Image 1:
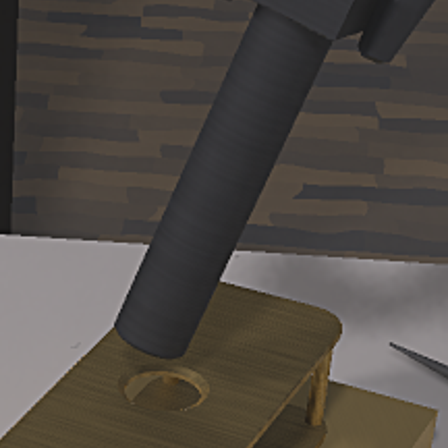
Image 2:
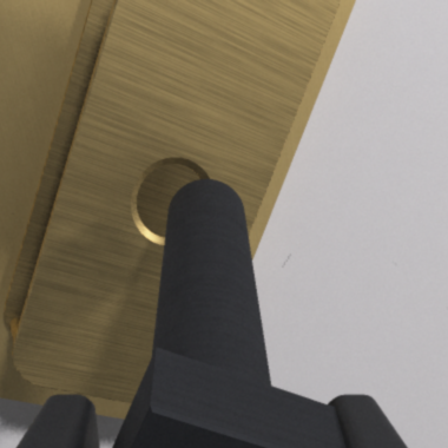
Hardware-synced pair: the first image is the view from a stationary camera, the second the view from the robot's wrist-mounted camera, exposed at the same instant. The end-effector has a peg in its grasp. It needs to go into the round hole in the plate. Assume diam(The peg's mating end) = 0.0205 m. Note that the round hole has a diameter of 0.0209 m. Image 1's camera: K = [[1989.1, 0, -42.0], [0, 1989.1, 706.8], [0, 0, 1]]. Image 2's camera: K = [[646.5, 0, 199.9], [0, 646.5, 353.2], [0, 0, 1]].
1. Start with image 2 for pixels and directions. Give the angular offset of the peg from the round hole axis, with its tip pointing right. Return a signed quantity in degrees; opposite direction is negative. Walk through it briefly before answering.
Tip at [206, 215]
50 mm back along its center line: [208, 307]
If it were straight, that would be at [289, 270]
The difference has a component of 74.8 px left
At about 4.62 px/mm, that's 74.8 / 4.62 = 16.2 mm
Its back end leans asin(16.2 / 50) = 19° that way, so its tip points right
Final answer: 19
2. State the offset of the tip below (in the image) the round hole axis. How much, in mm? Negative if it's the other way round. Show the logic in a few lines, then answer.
Tip at [206, 215], round hole at [173, 202]
Gap along the axis ≈ 12.7 mm
Pushed straight in, it lands at [191, 205]
Its miss has a component of 3.8 px down in the image
Scale that way ≈ 3.56 px/mm
Offset = 3.8 / 3.56 = 1.1 mm
Final answer: 1.1
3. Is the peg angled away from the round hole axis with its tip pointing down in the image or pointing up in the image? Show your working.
Tip at [206, 215]
50 mm back along its center line: [208, 307]
If it were straight, that would be at [289, 270]
The difference has a component of 34.0 px down in the image
At about 4.71 px/mm, that's 34.0 / 4.71 = 7.2 mm
Its back end leans asin(7.2 / 50) = 8° that way, so its tip points up in the image
Final answer: Up
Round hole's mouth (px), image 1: [163, 386]
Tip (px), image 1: [148, 341]
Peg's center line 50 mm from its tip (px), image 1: [227, 169]
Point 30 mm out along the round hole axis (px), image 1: [172, 286]
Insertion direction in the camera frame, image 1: [-0.01, 0.76, 0.64]
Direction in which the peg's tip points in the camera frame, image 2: [0.00, -0.55, 0.83]
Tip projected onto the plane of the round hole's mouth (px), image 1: [144, 383]
